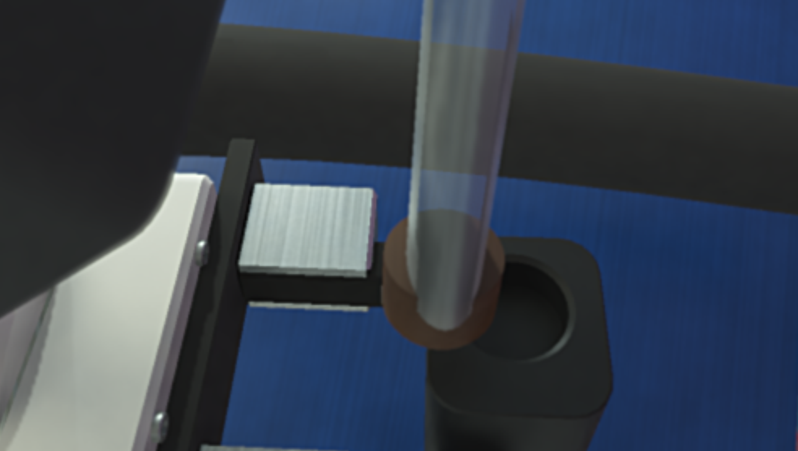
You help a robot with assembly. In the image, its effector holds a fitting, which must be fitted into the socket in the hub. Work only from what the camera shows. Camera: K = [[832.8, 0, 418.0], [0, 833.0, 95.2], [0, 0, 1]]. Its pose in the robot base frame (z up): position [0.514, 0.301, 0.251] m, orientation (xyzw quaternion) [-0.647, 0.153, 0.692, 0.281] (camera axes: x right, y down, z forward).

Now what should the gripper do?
Swing the fitting's tail end 9° towards the camera, pivoting on its tip. Shift the fitting 13 mm right and 7 mm away from the camera. Then guide it straight in.
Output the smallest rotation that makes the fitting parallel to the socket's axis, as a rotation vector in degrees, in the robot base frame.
[0, -1, -9]
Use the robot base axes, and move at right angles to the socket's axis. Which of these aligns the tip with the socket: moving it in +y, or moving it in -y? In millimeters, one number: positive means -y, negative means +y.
-8
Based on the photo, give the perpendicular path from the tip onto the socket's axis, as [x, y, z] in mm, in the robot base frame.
[-0.7, 7.7, -12.4]
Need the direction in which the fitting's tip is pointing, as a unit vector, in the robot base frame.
[-0.97, -0.26, 0.01]
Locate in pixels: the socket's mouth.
(515, 306)
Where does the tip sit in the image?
(438, 302)
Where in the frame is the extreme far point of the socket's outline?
(519, 259)
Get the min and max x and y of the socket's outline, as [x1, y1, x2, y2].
[462, 259, 569, 357]
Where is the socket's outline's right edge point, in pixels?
(569, 313)
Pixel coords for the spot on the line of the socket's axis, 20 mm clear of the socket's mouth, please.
(526, 244)
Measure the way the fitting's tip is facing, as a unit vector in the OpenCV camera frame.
[-0.05, 0.77, 0.64]
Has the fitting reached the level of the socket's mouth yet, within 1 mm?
no
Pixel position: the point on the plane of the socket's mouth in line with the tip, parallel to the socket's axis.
(437, 333)
